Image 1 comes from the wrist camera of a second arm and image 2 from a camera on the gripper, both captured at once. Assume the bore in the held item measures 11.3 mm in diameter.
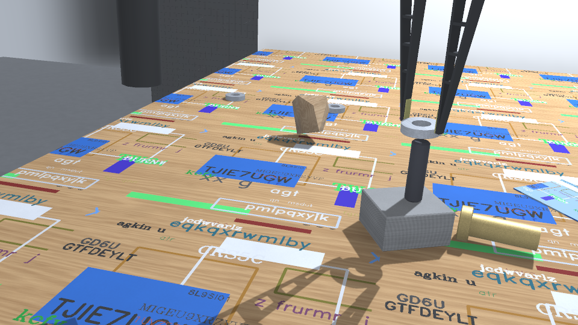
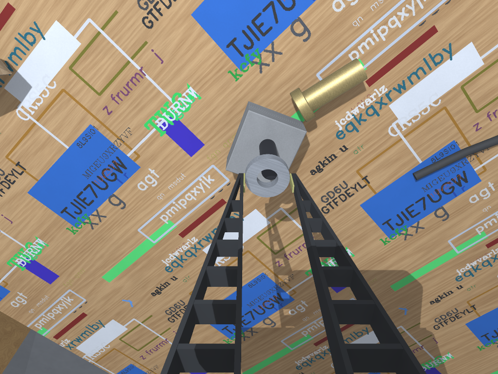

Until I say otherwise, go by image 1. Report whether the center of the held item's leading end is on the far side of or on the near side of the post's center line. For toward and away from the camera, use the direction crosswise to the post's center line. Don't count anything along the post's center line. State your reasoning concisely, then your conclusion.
Image 1: leading end at [420, 132], post at [421, 140]
Image 2: leading end at [267, 173], post at [271, 172]
Let g be the gap along the axis, d the offset away from image 1's camera, and s the offset to the right in image 1
s ≈ -1.1 mm
In image 1 it looks 5.1 mm out along the axis: 0.95 g + 0.3 d = 5.1
In image 2 it looks 0.5 mm out along the axis: 0.44 g - 0.77 d - 0.46 s = 0.5
Solving: g = 4.5 mm, d = 2.6 mm
Answer: far side
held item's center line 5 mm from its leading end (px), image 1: [421, 124]
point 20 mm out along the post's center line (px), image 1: [426, 108]
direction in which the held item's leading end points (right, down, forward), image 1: [0.01, 0.92, 0.40]
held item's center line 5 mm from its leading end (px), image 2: [267, 178]
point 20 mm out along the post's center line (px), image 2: [273, 189]
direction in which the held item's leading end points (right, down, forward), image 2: [-0.01, -0.53, 0.85]
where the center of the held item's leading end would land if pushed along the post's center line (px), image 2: [266, 170]
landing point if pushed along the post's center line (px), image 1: [419, 139]

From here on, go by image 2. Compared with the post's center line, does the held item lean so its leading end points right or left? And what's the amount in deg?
1 degree right
